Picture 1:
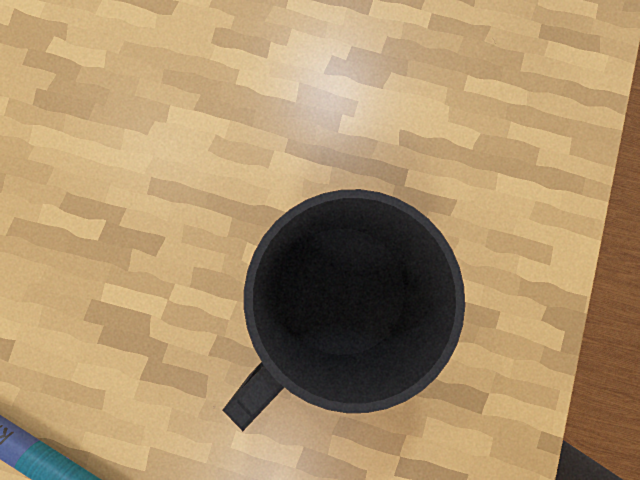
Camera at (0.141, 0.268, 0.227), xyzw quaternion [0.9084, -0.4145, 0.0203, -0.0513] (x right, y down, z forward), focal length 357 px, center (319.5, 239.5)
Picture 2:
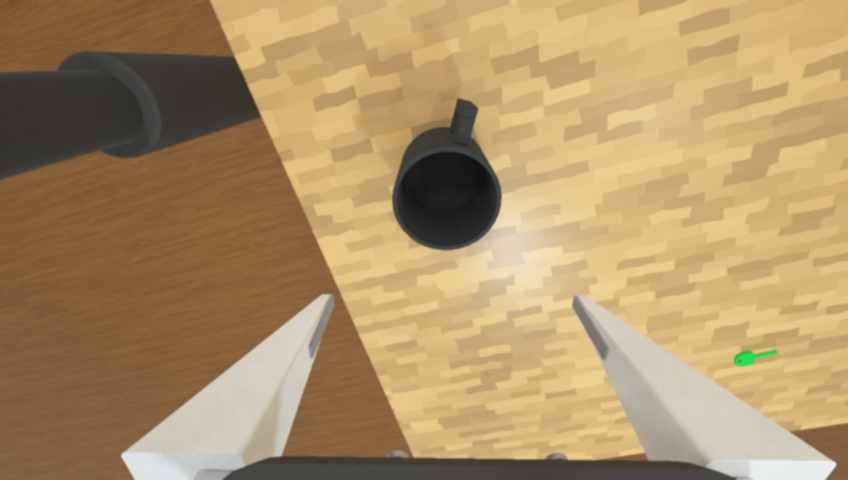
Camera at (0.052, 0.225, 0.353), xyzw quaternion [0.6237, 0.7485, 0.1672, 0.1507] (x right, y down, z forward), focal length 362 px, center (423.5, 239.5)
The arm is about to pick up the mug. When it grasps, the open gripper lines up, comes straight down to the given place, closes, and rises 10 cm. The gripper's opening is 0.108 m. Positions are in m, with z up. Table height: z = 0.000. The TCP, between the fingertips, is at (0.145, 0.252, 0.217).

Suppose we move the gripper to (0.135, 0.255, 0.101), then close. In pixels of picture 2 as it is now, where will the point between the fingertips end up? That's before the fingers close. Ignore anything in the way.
(450, 196)

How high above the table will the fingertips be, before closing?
0.101 m

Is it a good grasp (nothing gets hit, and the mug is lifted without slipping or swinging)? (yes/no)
no

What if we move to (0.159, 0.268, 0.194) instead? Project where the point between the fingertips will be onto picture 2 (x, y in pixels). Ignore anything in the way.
(473, 299)

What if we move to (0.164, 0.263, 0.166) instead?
(458, 279)
